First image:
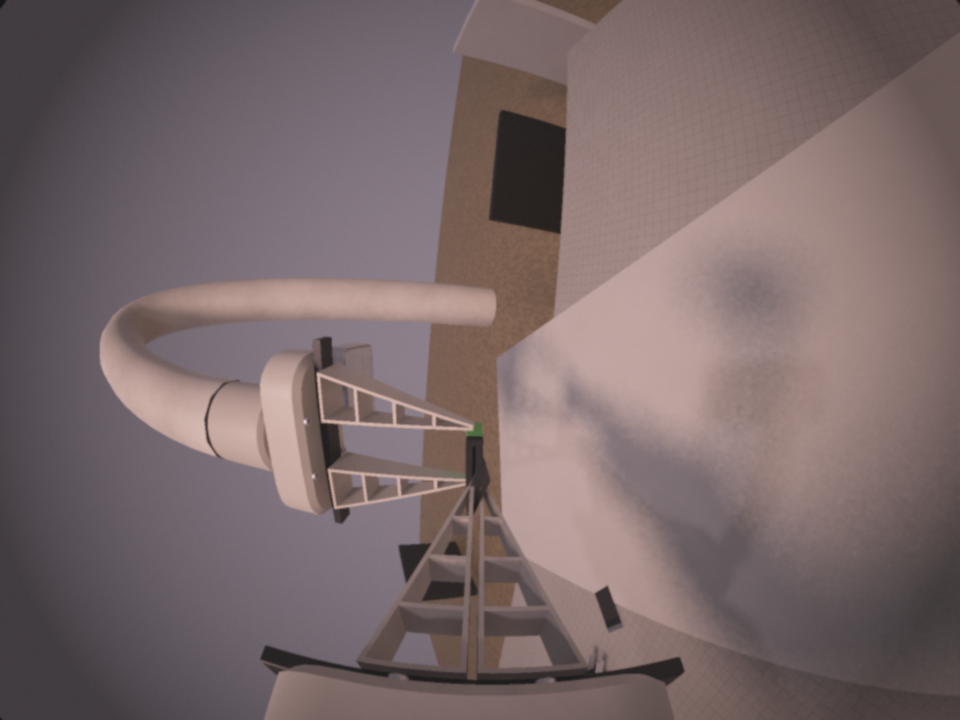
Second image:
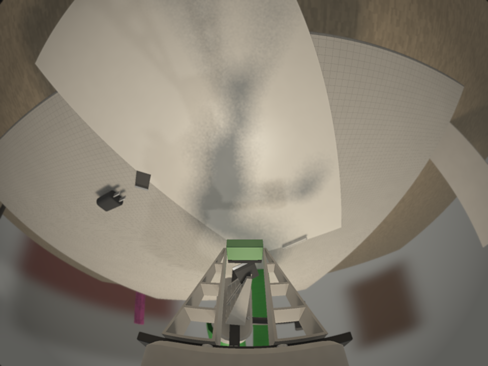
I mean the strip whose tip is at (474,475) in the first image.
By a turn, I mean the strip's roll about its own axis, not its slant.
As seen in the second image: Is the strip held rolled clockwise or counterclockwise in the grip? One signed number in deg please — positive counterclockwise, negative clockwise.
23

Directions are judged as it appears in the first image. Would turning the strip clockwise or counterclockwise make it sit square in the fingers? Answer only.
counterclockwise

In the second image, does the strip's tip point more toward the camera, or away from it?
toward

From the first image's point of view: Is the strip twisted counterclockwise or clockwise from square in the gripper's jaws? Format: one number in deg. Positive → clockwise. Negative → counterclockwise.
23

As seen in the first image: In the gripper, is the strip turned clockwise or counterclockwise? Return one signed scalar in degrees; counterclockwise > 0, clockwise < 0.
-23
